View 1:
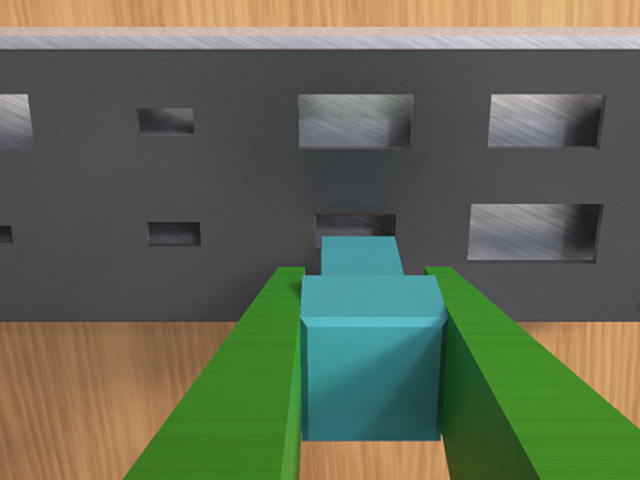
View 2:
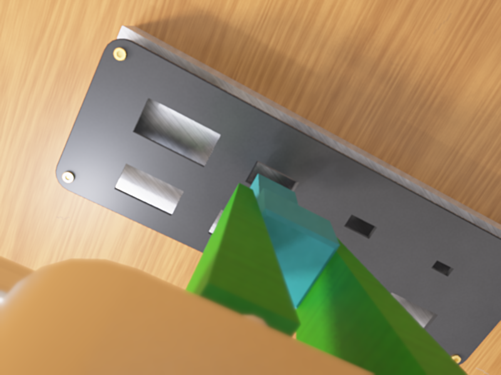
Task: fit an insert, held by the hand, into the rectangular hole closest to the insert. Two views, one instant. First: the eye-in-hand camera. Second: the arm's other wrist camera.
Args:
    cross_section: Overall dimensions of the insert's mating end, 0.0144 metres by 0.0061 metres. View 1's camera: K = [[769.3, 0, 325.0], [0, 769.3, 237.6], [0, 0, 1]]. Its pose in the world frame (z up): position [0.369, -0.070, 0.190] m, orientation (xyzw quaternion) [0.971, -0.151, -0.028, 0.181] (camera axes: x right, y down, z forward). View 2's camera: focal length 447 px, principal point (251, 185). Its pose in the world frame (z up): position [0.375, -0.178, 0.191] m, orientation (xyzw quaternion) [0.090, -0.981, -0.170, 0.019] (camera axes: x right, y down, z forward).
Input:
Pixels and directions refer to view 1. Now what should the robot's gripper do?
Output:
It's lined up and straight, so push it straight in.
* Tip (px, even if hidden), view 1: (357, 249)
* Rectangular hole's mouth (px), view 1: (354, 234)
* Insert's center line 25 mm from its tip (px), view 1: (363, 303)
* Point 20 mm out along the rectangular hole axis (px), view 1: (357, 272)
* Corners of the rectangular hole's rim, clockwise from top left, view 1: (315, 216), (393, 216), (391, 251), (315, 251)
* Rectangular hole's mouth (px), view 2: (272, 181)
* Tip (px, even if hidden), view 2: (272, 189)
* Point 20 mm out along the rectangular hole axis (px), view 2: (275, 202)
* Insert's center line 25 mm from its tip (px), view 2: (276, 218)
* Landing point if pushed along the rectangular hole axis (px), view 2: (271, 181)
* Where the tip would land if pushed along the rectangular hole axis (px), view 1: (356, 234)
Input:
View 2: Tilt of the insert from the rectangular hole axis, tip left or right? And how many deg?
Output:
0°
